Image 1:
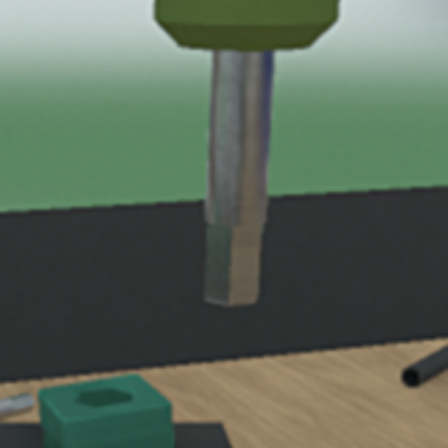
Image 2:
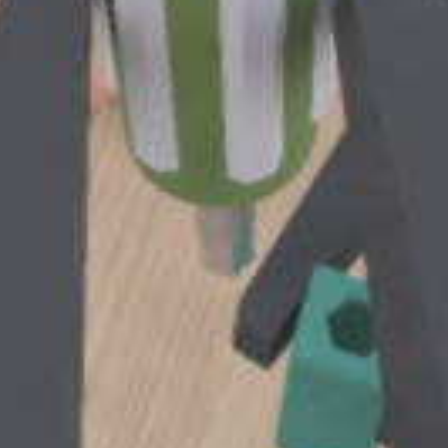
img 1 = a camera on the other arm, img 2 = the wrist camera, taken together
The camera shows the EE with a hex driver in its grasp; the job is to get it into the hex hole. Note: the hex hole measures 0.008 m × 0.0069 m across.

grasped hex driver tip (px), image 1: (231, 299)
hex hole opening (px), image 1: (102, 394)
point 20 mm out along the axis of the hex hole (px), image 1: (93, 236)
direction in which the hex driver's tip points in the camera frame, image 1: [0.00, 0.94, 0.35]
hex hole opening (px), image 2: (355, 326)
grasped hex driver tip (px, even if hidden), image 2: (226, 252)
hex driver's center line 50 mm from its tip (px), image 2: (216, 35)
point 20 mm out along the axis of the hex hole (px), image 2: (371, 265)
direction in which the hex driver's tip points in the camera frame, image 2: [0.06, 0.63, 0.78]
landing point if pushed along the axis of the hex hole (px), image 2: (224, 282)
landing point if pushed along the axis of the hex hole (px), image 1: (233, 373)
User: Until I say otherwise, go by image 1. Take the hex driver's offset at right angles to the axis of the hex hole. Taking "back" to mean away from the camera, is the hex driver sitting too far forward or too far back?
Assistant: too far back
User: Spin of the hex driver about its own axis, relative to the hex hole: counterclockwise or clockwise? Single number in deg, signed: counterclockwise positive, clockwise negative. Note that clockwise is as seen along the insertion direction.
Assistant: +1
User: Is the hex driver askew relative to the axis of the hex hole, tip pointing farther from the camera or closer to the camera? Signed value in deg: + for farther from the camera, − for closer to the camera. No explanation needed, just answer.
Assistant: 0
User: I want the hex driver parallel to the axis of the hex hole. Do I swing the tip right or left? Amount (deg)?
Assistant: right, 4°
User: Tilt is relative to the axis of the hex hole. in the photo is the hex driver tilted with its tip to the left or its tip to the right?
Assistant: left
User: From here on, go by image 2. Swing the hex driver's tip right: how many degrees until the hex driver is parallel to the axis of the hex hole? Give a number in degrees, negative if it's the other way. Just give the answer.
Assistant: -3
